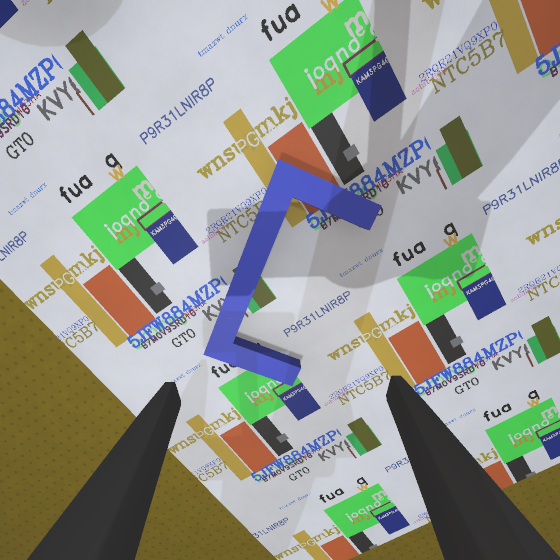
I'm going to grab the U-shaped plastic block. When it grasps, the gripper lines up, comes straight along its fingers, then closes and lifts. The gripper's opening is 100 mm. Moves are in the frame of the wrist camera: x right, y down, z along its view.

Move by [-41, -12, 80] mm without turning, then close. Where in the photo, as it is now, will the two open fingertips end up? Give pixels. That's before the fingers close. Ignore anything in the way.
[162, 333] and [293, 330]

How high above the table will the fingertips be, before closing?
14 mm

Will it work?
No

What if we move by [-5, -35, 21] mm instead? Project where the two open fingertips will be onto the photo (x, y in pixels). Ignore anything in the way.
[183, 312] and [364, 307]

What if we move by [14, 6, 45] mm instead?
[225, 373] and [382, 368]
